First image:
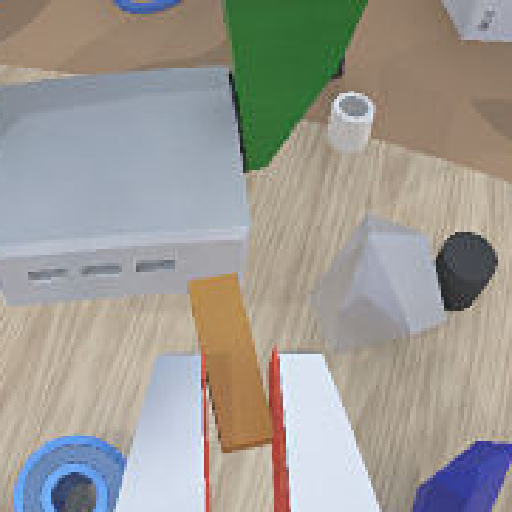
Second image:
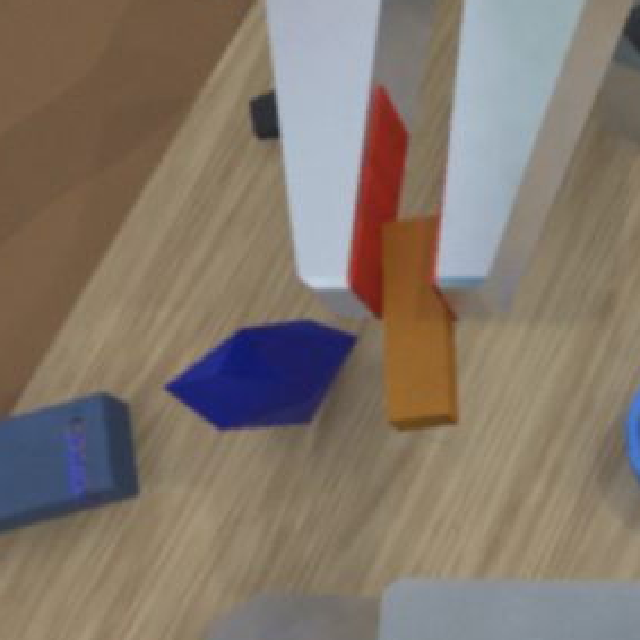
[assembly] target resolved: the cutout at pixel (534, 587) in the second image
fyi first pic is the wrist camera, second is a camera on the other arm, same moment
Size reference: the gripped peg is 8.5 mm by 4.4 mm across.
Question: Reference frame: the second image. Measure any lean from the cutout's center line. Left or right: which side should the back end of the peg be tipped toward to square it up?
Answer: Right

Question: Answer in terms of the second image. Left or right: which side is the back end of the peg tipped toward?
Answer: Left
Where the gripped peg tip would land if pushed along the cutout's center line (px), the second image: (412, 561)
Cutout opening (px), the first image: (156, 266)

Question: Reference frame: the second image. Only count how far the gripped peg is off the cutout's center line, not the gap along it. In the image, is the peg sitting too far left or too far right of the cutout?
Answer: Left

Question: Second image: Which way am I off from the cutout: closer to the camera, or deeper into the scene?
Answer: Closer to the camera.

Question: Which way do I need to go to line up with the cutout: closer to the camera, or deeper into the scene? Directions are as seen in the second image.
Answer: Deeper into the scene.
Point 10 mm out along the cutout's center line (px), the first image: (158, 306)
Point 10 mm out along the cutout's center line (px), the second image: (537, 526)
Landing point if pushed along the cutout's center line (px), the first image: (204, 195)
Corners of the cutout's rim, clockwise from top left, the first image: (135, 263), (175, 260), (175, 270), (137, 273)
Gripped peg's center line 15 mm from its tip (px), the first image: (230, 362)
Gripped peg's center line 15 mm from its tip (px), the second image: (419, 320)
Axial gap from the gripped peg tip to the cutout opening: 19 mm
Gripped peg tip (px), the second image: (423, 422)

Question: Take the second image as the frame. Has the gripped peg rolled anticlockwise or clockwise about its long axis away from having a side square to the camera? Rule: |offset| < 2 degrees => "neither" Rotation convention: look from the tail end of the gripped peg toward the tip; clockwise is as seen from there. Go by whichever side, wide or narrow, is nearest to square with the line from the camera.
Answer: Clockwise
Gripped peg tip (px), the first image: (212, 282)

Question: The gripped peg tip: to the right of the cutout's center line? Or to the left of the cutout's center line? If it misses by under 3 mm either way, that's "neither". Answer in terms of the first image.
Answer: Right

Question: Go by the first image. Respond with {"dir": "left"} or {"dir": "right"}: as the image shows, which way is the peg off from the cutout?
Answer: {"dir": "right"}
